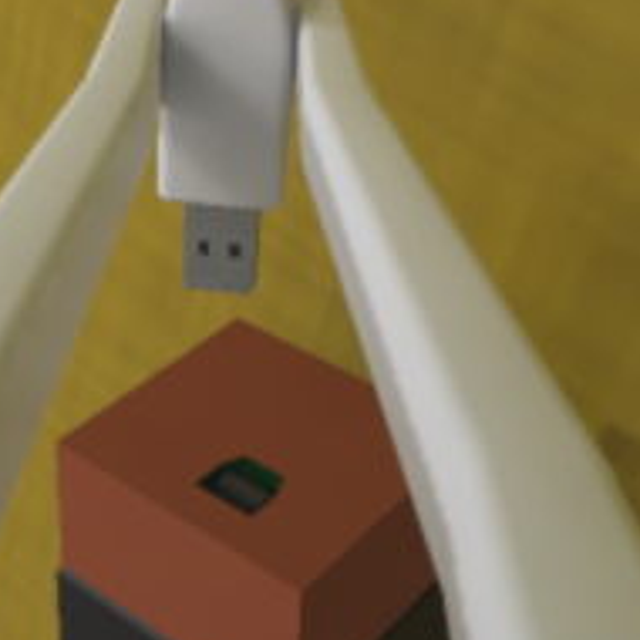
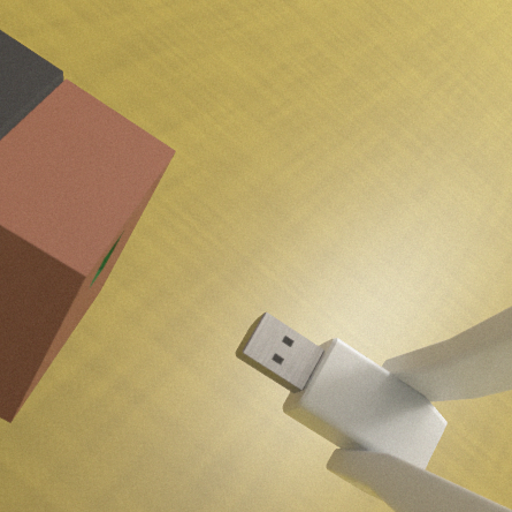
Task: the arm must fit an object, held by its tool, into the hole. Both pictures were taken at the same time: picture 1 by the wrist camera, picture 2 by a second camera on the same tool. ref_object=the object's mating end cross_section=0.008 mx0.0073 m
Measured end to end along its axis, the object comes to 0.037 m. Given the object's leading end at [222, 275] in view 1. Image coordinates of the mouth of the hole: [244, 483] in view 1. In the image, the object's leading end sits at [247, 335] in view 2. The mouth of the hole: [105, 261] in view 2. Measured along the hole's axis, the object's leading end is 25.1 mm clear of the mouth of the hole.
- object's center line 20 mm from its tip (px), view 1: [227, 119]
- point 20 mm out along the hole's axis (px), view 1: [247, 343]
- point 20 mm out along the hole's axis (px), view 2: [218, 330]
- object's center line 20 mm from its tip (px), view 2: [345, 398]
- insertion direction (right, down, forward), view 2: [-0.83, -0.50, -0.25]
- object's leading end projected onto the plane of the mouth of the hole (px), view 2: [113, 252]
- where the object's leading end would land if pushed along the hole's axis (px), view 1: [219, 449]

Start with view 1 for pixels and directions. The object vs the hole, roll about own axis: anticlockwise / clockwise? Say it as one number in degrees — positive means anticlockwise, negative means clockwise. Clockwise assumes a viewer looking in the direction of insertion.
33

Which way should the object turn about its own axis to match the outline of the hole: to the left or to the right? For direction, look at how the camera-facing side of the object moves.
left

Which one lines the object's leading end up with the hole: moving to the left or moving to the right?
right

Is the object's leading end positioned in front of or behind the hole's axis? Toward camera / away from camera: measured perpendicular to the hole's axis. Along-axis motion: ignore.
behind

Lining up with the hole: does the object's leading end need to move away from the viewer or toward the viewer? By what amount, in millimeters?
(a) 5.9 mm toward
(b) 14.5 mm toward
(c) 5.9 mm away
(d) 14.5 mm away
a

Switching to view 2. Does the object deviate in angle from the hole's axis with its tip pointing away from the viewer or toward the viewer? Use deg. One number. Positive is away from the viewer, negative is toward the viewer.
-1
